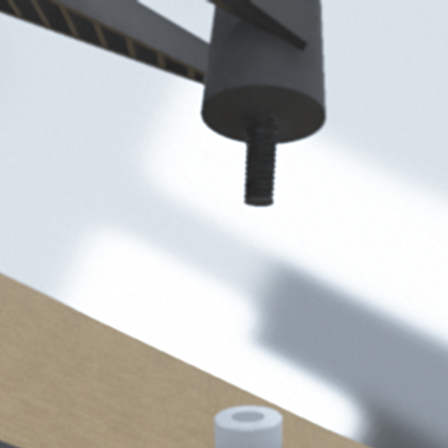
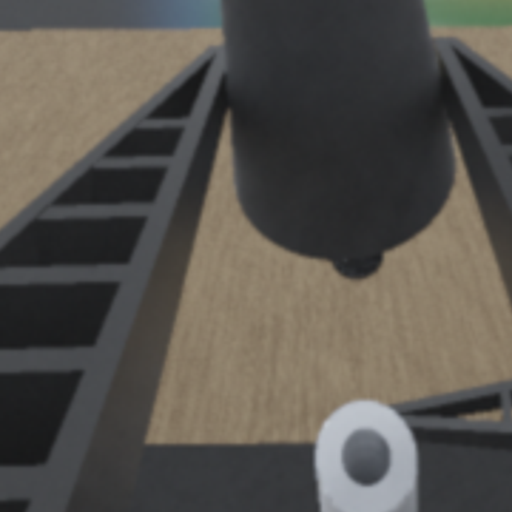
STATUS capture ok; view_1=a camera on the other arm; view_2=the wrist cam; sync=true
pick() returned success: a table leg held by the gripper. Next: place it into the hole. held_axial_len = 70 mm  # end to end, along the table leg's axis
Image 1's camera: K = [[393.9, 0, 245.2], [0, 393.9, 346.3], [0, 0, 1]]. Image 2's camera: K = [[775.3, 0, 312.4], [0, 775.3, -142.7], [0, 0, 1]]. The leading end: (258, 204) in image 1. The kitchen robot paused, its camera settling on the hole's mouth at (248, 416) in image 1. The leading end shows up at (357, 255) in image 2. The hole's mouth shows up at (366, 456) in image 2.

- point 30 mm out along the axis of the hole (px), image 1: (245, 298)
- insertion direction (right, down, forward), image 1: [0.02, 0.99, 0.17]
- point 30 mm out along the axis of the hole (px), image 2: (361, 363)
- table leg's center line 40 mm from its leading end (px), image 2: (325, 31)
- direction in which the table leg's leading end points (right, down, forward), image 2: [0.12, 0.89, 0.44]
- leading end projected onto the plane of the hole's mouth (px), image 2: (366, 432)
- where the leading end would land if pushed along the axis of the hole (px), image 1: (261, 415)
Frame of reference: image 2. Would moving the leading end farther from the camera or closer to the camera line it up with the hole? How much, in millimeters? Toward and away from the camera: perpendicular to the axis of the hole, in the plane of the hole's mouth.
closer, 3.5 mm
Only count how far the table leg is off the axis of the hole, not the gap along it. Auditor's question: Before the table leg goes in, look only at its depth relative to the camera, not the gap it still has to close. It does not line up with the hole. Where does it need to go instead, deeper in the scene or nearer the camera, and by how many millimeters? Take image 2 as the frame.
Nearer the camera, 3.5 mm
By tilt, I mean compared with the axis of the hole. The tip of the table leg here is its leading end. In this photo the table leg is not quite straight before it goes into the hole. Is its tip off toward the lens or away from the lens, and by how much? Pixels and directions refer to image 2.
Toward the lens, 4°
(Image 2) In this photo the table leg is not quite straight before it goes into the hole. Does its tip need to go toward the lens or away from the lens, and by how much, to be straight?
Away from the lens, 4°
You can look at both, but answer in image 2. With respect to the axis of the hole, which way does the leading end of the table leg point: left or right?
right
